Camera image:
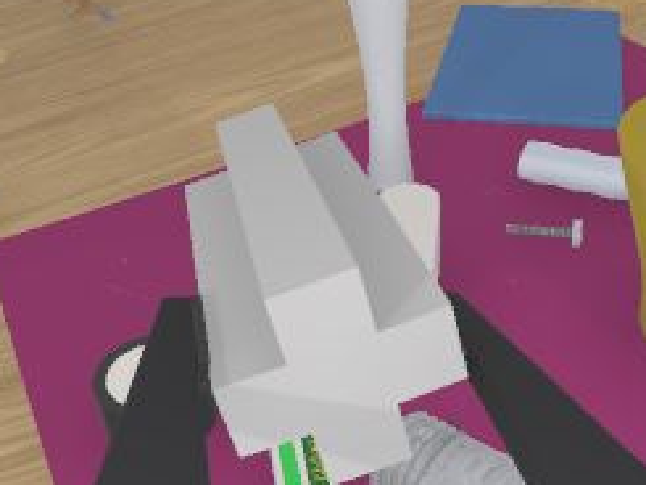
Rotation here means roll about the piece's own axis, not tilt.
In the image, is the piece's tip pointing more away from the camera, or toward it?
Away
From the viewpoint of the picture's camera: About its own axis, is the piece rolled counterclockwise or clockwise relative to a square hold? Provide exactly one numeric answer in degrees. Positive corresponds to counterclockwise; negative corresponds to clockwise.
+21
